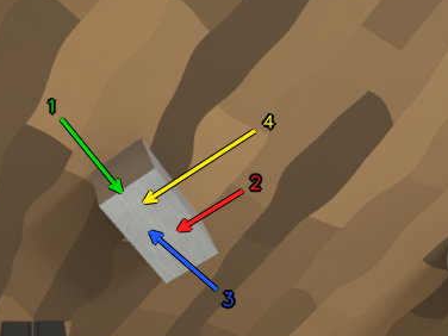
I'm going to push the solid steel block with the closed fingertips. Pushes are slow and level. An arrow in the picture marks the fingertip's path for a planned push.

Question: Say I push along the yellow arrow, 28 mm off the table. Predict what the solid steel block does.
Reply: It slides, and turns counterclockwise by about 30° (seen from above).
